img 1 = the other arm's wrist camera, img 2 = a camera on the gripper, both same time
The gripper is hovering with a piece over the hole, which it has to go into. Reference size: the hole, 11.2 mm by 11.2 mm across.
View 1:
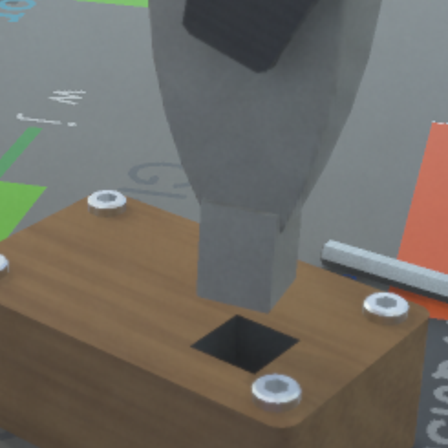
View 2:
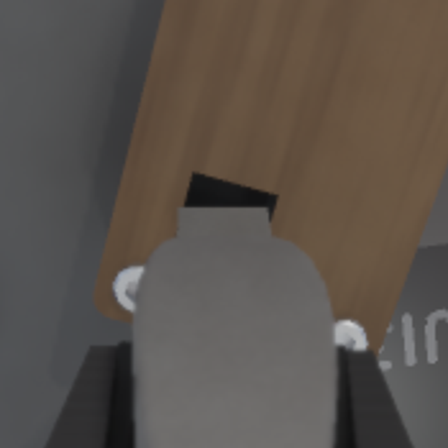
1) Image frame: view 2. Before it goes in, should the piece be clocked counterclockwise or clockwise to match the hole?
clockwise
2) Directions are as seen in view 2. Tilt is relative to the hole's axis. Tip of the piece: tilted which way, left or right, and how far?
2° to the left
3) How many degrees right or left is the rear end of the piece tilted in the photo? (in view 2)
2° right.
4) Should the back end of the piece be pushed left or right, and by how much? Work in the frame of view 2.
Left, 2°
